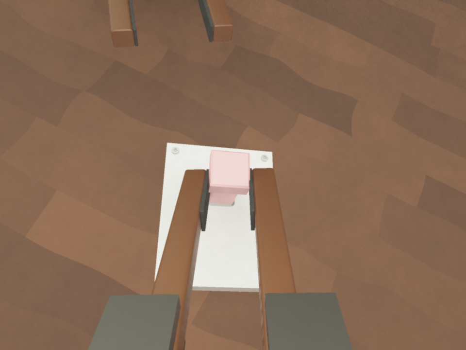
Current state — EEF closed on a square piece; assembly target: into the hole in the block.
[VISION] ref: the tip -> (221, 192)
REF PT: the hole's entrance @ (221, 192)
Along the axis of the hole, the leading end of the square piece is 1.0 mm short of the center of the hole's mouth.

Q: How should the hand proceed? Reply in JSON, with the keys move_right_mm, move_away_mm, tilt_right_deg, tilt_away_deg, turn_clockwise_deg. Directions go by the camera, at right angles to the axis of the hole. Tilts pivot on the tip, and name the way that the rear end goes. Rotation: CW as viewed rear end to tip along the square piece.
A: {"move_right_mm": 0.0, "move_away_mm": 0.1, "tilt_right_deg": 0, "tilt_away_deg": 0, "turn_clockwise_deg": 0}
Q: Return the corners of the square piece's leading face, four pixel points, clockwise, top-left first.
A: (209, 179), (233, 181), (233, 204), (208, 202)
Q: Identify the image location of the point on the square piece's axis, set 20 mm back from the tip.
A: (226, 179)
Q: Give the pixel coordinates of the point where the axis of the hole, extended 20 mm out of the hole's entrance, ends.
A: (226, 180)
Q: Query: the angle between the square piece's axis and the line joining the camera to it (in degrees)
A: 22.5
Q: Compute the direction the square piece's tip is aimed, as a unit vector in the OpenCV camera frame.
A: [-0.17, 0.40, 0.90]
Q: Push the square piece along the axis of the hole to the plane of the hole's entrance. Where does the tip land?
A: (221, 192)
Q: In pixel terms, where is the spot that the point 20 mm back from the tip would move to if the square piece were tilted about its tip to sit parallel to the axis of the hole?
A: (226, 179)
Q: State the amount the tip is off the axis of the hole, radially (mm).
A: 0.1
